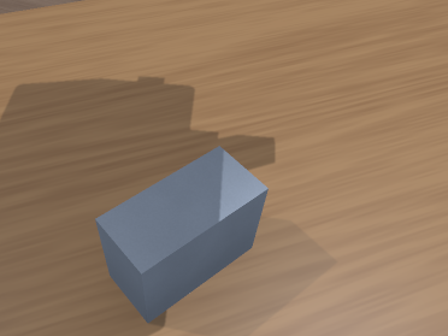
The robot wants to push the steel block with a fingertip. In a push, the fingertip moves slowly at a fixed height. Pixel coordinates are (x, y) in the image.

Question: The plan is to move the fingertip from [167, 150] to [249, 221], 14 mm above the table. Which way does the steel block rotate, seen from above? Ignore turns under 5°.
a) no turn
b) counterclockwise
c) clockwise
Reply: c
